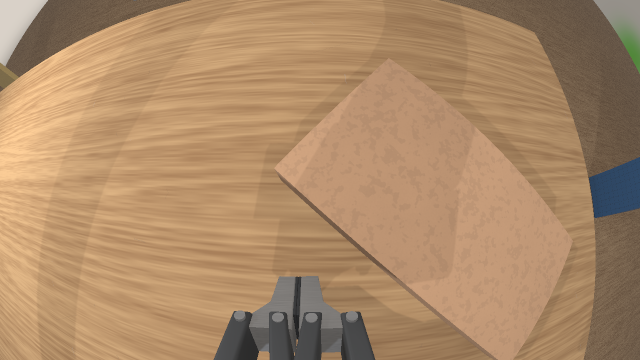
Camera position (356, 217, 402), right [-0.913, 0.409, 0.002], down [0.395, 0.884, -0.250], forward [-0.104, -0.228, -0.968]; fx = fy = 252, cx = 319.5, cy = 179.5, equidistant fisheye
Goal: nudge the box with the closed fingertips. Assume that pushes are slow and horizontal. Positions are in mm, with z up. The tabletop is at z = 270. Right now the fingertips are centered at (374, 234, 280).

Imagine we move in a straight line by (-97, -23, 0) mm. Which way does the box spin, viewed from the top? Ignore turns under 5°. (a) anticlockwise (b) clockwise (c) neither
b

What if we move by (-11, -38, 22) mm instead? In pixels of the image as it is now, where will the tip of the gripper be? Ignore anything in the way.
(282, 202)

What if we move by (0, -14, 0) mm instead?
(288, 265)

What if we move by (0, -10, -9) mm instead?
(293, 270)

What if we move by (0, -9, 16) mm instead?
(288, 278)

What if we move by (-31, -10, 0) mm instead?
(349, 247)

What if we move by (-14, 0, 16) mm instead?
(327, 284)
